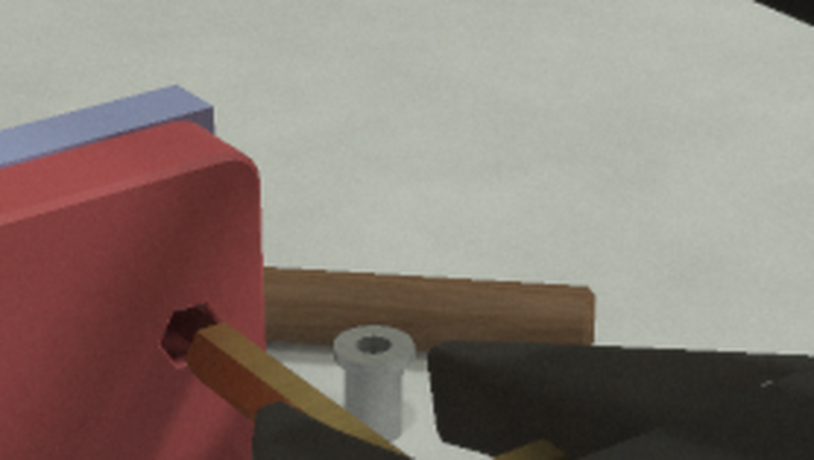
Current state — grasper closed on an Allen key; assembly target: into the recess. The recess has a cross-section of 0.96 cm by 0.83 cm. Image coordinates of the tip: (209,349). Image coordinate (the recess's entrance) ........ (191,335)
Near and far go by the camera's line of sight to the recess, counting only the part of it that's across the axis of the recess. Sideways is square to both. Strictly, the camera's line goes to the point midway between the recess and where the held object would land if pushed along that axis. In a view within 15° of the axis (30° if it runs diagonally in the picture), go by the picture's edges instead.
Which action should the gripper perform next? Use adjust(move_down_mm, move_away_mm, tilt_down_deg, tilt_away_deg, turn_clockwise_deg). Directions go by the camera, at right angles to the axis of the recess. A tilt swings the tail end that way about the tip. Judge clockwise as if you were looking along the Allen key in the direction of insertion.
adjust(0.0, 0.0, 0, 0, 0)
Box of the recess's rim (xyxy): [163, 305, 219, 365]
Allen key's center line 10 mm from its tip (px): (249,379)
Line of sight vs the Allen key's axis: 41°
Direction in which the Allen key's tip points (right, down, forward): [-0.55, -0.38, 0.74]
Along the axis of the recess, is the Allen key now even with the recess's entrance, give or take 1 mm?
No
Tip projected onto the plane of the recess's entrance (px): (191,335)
